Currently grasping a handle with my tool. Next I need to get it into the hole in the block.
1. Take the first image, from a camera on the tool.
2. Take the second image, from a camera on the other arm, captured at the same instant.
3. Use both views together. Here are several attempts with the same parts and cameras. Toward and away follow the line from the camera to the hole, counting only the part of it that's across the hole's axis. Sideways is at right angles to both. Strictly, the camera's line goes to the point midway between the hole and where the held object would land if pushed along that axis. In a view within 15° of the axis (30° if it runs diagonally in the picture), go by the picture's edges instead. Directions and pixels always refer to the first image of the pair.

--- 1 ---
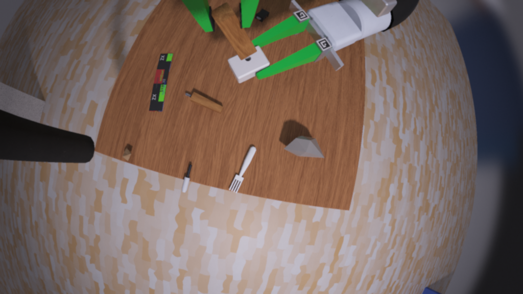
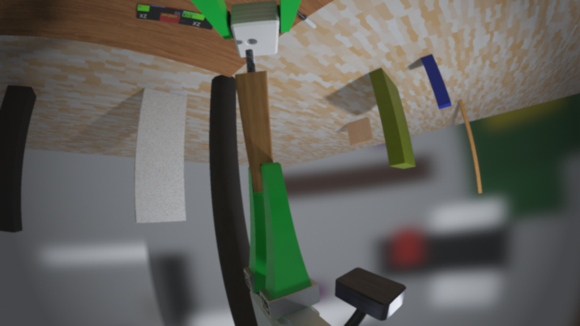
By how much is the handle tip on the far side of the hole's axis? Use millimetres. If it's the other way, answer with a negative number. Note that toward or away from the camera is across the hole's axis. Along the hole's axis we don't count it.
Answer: 1.7
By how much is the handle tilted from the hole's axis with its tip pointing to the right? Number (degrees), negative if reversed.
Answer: 11.0
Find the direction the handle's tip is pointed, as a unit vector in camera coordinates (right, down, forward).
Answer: [0.13, -0.14, 0.98]

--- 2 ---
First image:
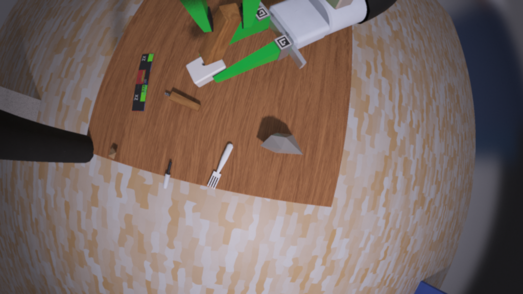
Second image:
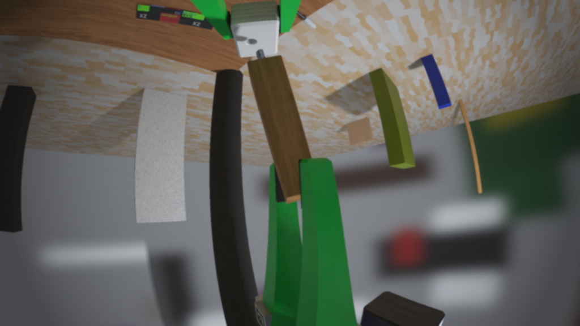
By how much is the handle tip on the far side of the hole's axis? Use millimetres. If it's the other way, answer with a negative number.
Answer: -5.9
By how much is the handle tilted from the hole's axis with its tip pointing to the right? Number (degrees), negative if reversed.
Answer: -19.7
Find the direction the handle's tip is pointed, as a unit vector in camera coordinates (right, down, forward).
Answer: [-0.43, -0.02, 0.90]
